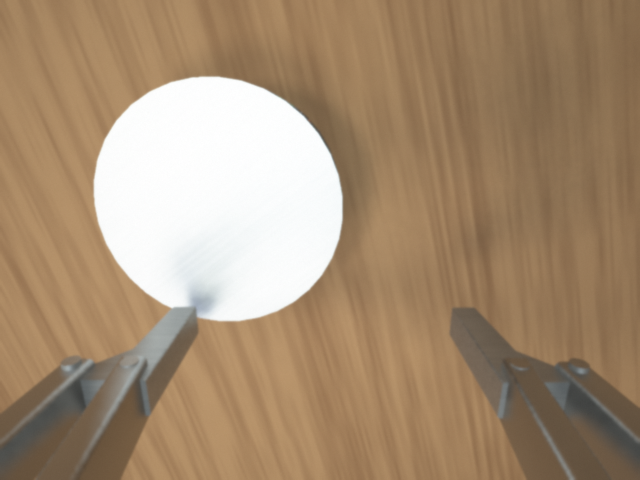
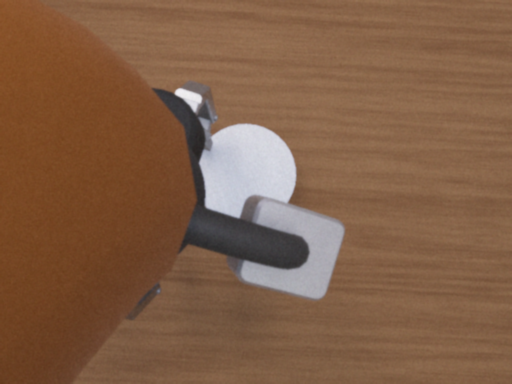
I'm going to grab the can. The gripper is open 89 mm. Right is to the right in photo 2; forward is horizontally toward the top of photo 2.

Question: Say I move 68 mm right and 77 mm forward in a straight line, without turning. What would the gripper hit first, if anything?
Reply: Nothing
